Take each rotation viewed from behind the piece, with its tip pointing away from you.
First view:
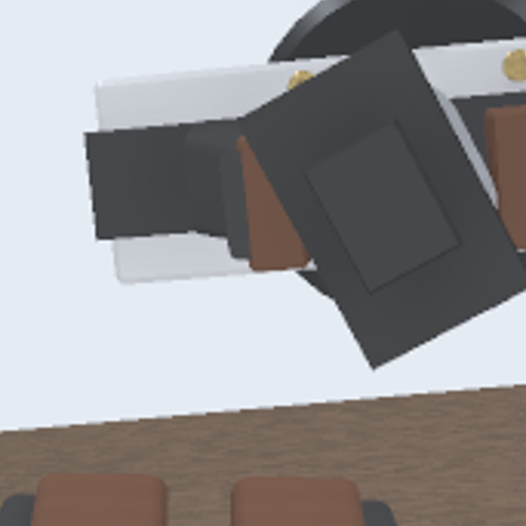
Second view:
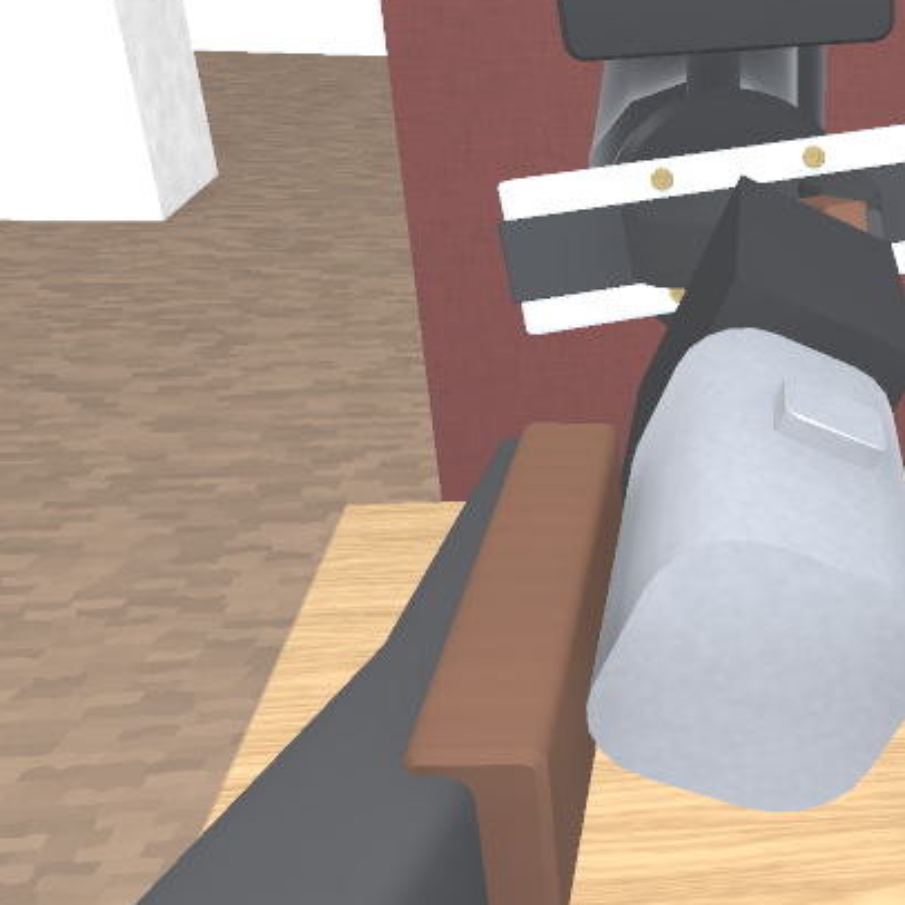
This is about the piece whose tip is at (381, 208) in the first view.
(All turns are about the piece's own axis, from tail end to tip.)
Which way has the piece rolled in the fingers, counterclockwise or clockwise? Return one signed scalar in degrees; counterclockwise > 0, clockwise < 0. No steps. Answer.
-24
